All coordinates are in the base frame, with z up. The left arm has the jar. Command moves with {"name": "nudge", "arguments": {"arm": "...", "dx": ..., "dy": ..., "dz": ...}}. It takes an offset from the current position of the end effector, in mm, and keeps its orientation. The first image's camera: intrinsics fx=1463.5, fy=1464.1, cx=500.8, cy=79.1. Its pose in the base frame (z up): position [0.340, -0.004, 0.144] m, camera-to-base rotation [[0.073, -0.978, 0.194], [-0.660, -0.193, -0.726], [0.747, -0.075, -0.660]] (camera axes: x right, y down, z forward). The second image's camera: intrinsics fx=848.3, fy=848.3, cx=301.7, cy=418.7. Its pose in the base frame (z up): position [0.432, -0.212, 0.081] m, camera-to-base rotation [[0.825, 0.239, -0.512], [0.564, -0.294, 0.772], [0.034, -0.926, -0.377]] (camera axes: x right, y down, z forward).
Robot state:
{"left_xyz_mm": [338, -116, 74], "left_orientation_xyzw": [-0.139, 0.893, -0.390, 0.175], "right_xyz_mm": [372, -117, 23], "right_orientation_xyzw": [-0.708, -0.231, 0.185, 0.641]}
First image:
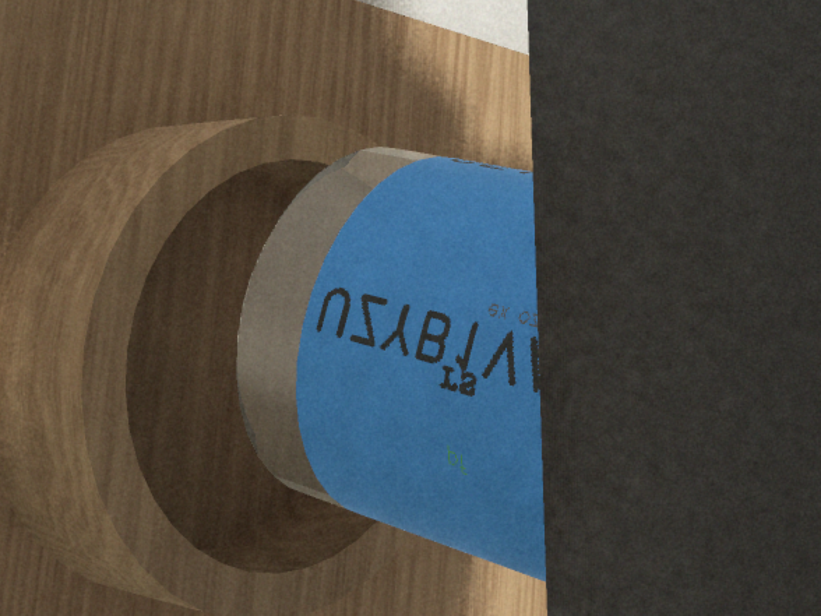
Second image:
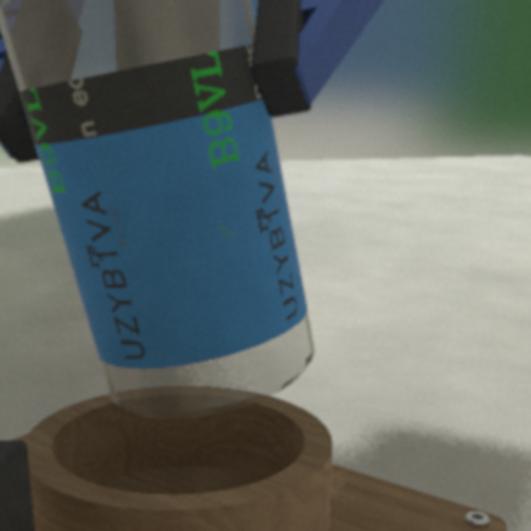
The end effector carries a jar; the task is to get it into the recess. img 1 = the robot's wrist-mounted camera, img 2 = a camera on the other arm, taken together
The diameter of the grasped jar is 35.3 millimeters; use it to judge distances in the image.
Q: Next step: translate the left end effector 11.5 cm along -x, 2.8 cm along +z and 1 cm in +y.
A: {"name": "nudge", "arguments": {"arm": "left", "dx": -115, "dy": 10, "dz": 28}}
